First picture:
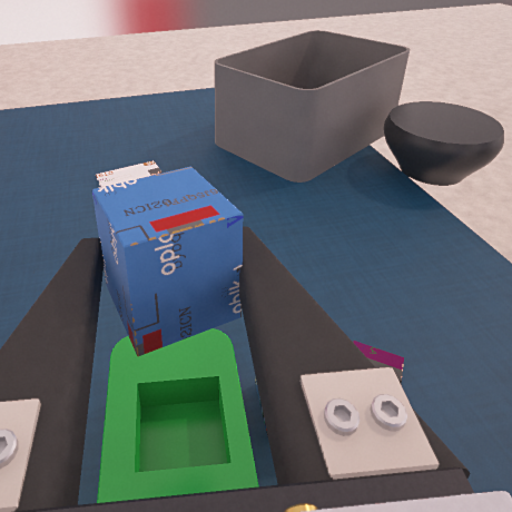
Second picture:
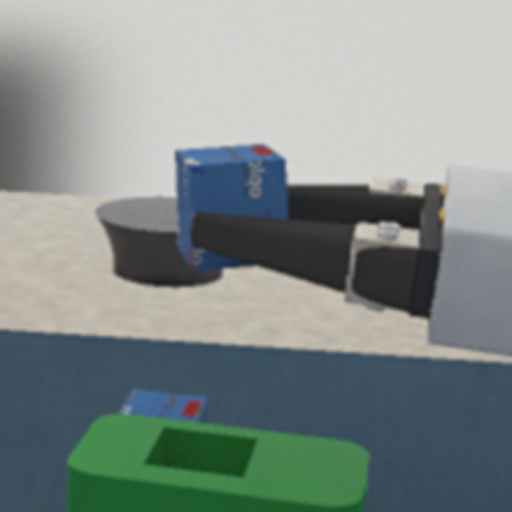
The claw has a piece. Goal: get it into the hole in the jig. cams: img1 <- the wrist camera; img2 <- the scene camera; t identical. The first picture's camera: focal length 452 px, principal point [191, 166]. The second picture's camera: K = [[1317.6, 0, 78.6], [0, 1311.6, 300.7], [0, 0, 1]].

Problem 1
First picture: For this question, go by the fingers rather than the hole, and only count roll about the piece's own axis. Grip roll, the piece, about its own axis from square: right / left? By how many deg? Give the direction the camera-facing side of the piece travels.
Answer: right, 20°

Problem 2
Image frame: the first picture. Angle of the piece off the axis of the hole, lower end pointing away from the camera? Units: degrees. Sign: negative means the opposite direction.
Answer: -5

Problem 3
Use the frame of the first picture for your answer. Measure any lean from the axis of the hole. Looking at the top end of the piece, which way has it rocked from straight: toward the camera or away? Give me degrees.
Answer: Away from the camera, 5°

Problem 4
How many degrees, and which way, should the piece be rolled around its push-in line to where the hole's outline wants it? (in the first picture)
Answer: 20° clockwise.

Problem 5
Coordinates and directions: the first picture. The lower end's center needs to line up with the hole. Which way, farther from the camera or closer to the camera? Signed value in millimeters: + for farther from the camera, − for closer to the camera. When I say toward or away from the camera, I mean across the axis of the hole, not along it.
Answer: 5.9
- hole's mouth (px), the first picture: [180, 419]
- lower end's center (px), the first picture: [170, 301]
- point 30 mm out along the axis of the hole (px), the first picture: [176, 366]
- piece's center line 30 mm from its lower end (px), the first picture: [163, 207]
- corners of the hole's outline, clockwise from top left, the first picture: [137, 383], [218, 376], [231, 463], [134, 472]
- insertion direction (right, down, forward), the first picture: [0.03, 0.86, 0.51]
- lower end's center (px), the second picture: [231, 256]
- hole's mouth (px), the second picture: [202, 451]
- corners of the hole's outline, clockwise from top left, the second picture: [163, 426], [258, 438], [243, 477], [142, 464]
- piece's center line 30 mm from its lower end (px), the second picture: [229, 160]
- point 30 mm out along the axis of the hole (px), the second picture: [206, 364]
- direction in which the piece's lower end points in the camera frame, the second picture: [0.06, 0.96, 0.28]
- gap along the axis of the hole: 66.1 mm
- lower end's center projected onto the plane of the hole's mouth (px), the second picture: [219, 453]
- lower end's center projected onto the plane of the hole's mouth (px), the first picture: [181, 436]
